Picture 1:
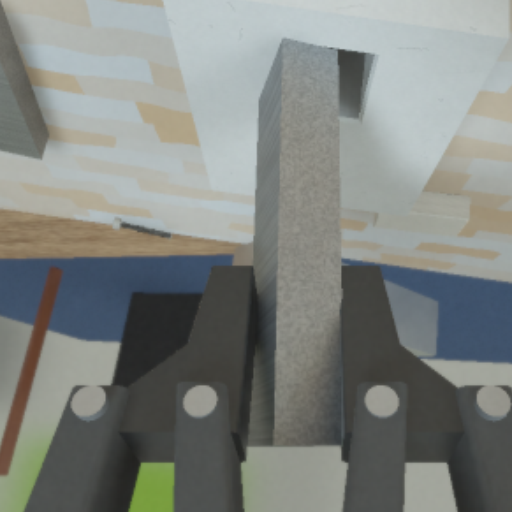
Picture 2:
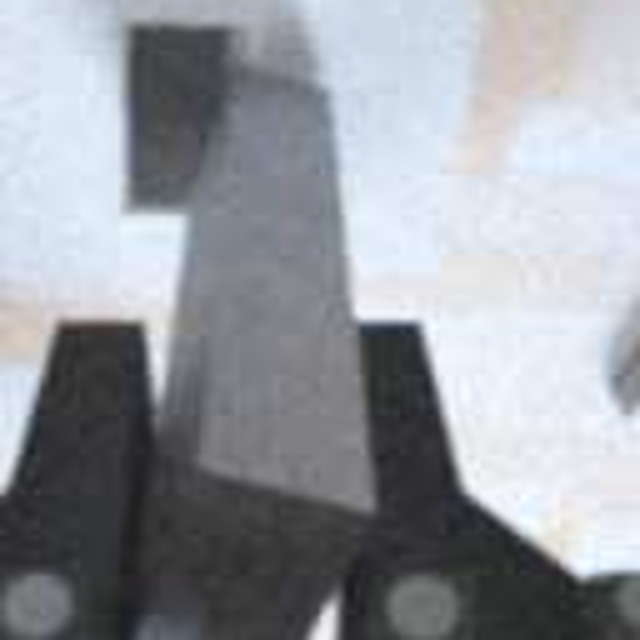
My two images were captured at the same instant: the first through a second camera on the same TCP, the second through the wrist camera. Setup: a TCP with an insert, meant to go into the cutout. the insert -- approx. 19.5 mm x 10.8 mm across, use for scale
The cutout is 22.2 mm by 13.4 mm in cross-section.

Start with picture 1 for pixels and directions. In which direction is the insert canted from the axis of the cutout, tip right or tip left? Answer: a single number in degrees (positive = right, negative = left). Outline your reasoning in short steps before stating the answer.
Tip at (295, 76)
50 mm back along its center line: (292, 318)
If it were straight, that would be at (259, 317)
The difference has a component of 33.2 px right
At about 5.77 px/mm, that's 33.2 / 5.77 = 5.8 mm
Its tail end leans asin(5.8 / 50) = 7° that way, so its tip points left
Answer: -7

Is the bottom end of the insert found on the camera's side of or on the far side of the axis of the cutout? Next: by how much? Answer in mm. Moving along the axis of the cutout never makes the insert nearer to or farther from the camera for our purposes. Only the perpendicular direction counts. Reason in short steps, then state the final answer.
Picture 1: tip at (295, 76), cutout at (334, 87)
Picture 2: tip at (257, 152), cutout at (187, 119)
Let g be the gap along the axis, d the offset away from picture 1's camera, and s the offset to the right in picture 1
s ≈ -8.1 mm
In picture 1 it looks -1.2 mm out along the axis: 0.8 g + 0.59 d + 0.02 s = -1.2
In picture 2 it looks 4.7 mm out along the axis: 0.37 g - 0.92 d - 0.16 s = 4.7
Solving: g = 1.1 mm, d = -3.3 mm
Answer: 3.3 mm to the camera's side

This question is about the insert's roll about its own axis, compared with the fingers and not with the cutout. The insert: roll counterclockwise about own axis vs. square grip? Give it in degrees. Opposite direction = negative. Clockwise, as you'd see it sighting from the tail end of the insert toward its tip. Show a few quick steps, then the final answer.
Across its tip, its midline runs from (269, 70) to (321, 81)
Square in the fingers, that would run from (269, 76) to (322, 76)
So it's rolled about 18° clockwise
Answer: -18

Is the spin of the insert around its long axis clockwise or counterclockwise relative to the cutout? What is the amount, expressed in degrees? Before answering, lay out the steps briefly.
Across its tip, its midline runs from (269, 70) to (321, 81)
Matched to the cutout, that would run from (269, 75) to (322, 77)
So it's rolled about 15° clockwise
Answer: 15 deg clockwise
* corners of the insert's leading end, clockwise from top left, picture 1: (282, 37), (338, 50), (306, 108), (258, 99)
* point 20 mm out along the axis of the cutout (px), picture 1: (323, 173)
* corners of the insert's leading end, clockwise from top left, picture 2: (238, 61), (330, 90), (275, 238), (187, 212)
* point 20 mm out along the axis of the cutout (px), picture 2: (196, 194)
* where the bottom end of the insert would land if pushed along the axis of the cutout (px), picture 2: (256, 148)
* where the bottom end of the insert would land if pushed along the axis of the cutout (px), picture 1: (296, 71)
